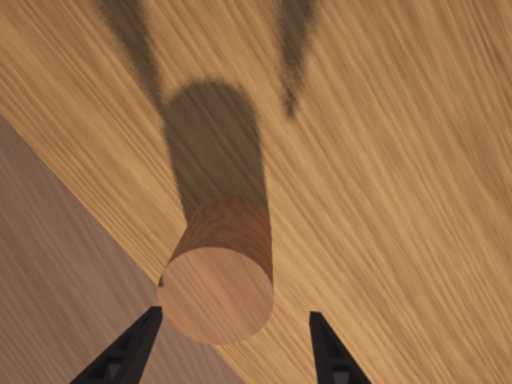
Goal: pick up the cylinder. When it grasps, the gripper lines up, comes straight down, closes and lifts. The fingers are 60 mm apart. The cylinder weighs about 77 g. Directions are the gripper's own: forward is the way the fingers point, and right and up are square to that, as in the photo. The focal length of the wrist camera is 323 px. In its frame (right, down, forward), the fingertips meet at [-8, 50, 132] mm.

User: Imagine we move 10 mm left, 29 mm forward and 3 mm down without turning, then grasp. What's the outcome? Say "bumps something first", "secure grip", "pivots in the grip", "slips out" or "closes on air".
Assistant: secure grip

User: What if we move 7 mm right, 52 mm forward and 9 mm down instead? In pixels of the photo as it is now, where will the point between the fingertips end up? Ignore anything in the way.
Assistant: [256, 264]
